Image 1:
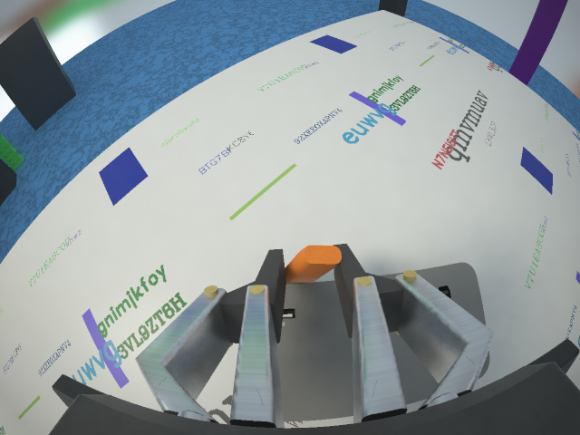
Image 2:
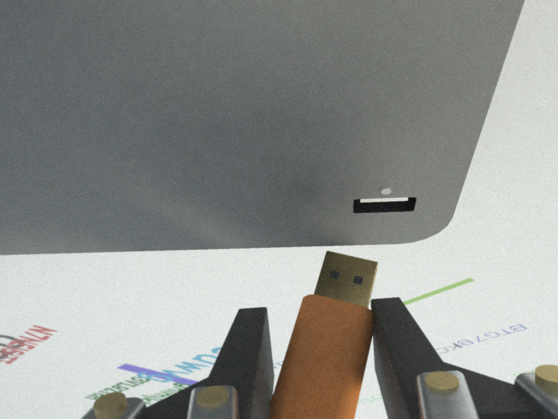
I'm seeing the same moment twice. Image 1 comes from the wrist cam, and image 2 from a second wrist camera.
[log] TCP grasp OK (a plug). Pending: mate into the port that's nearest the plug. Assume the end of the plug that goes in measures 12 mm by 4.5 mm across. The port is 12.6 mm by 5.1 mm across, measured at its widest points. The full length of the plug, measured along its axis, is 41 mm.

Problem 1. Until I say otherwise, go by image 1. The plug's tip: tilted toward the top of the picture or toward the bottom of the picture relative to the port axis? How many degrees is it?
1 degree down
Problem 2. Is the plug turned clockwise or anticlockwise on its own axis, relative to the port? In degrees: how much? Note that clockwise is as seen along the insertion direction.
0 degrees
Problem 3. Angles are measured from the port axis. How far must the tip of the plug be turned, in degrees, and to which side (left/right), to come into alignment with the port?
16 degrees, right
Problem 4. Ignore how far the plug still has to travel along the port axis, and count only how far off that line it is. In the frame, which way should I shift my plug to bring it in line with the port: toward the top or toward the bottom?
bottom
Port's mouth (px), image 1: (282, 313)
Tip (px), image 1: (293, 280)
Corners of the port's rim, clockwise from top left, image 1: (270, 309), (294, 308), (295, 318), (270, 319)
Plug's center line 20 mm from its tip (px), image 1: (305, 269)
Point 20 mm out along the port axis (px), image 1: (279, 310)
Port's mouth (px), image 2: (384, 205)
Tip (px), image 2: (351, 260)
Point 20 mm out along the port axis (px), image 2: (394, 295)
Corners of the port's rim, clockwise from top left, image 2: (353, 199), (416, 197), (413, 211), (352, 213)
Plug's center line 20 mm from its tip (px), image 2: (330, 341)
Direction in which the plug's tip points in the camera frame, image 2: [0.30, -0.81, 0.51]
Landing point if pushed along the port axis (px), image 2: (351, 247)
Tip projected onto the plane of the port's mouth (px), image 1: (293, 281)
